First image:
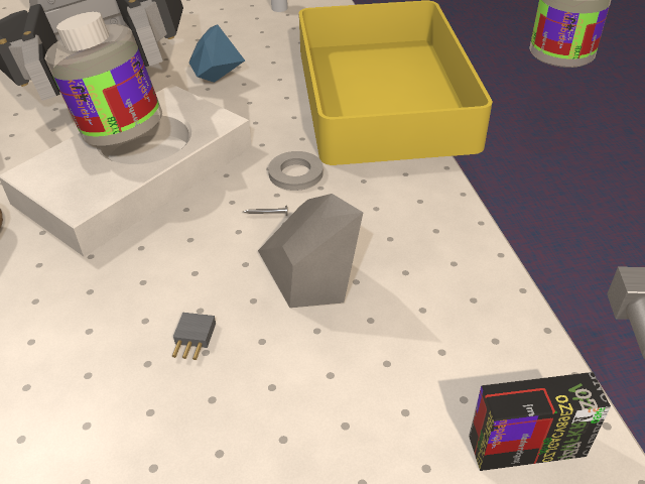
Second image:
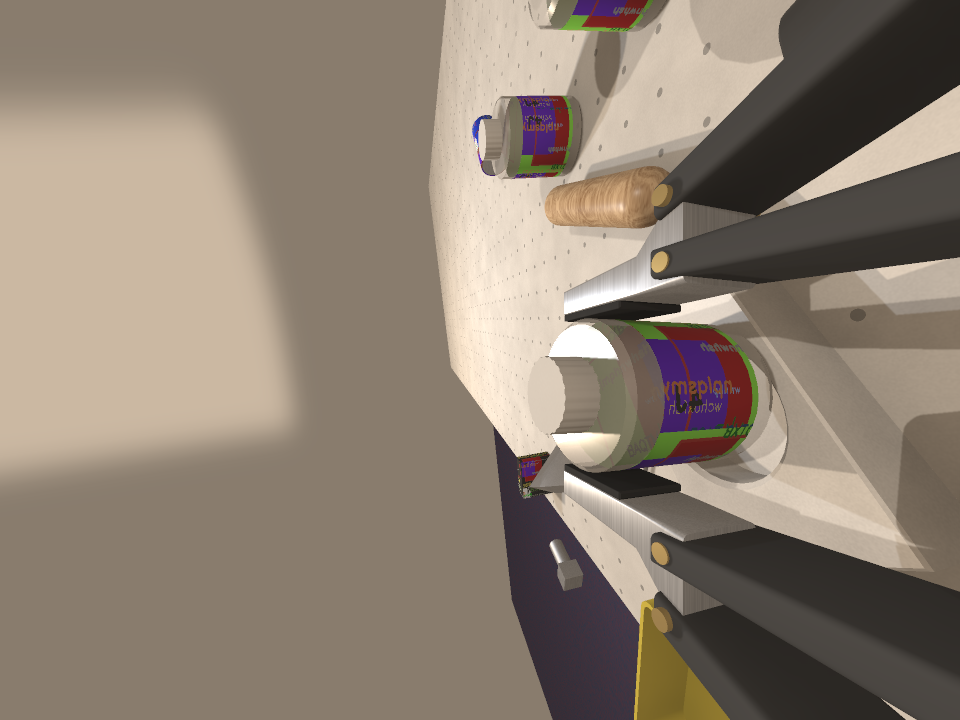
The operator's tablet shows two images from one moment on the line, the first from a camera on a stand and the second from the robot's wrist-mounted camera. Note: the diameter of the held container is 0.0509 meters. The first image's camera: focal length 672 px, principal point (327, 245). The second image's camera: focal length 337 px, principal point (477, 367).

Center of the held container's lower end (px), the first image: (123, 126)
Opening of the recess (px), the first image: (144, 136)
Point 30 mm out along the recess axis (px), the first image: (134, 93)
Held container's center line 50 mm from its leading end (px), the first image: (91, 50)
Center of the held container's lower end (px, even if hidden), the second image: (701, 391)
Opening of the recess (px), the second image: (709, 413)
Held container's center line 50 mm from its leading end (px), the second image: (590, 394)
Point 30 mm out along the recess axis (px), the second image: (642, 425)
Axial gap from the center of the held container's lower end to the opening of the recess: 6.8 mm
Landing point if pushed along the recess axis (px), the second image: (717, 388)
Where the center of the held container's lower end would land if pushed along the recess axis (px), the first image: (126, 135)

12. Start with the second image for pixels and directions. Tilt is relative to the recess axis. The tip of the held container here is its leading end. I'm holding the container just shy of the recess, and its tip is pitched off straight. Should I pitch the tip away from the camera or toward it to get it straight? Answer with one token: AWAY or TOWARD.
TOWARD

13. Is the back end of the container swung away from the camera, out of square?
No

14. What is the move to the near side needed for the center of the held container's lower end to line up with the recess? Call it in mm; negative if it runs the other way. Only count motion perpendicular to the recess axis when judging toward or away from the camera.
-7.3

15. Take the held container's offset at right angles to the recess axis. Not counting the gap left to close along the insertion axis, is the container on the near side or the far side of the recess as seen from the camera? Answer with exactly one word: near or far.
near

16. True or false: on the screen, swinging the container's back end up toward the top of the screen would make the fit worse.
True

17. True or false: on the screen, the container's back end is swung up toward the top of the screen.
True

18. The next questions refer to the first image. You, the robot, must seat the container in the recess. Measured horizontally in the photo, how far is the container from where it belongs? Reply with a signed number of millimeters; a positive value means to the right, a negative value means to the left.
-10.6 mm

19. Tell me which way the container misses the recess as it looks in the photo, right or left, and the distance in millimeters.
Left, 10.6 millimeters

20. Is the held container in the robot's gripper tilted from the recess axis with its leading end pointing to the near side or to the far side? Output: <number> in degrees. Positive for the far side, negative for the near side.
-7.4

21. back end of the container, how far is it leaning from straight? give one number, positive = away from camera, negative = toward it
+7.4°

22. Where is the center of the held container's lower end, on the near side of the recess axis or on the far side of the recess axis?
Far side
